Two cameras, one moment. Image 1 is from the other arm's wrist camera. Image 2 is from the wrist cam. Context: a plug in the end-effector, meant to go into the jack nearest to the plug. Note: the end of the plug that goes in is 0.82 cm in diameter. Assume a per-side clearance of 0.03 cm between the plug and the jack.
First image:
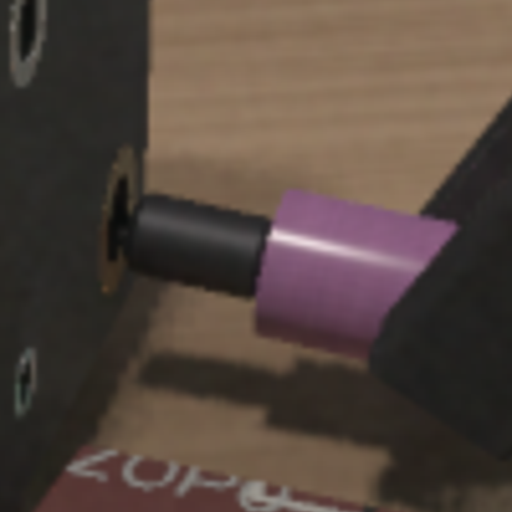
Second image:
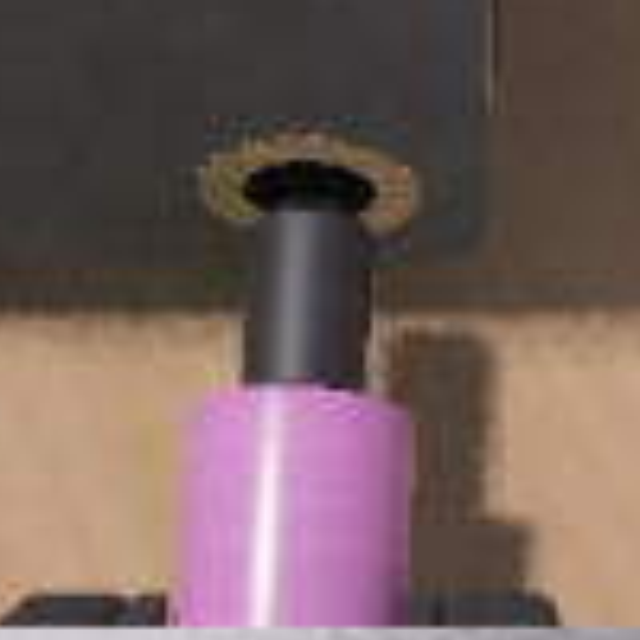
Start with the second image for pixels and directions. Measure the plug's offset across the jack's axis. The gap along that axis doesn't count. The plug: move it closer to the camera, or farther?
Closer
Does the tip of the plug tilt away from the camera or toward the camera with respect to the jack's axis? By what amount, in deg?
toward, 5.3°
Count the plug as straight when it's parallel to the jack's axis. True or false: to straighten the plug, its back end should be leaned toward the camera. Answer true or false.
true
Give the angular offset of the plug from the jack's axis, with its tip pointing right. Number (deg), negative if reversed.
+0.9
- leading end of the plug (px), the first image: [130, 230]
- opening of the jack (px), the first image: [117, 219]
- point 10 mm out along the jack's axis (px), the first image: [220, 232]
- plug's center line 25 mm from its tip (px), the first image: [388, 287]
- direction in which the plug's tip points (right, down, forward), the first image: [-0.93, -0.23, 0.28]
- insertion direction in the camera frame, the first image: [-0.94, -0.13, 0.30]
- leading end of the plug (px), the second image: [314, 216]
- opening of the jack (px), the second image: [309, 191]
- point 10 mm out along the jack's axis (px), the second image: [303, 330]
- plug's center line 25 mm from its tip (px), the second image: [291, 588]
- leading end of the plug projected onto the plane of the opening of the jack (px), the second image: [314, 199]
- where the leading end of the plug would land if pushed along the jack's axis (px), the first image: [118, 228]
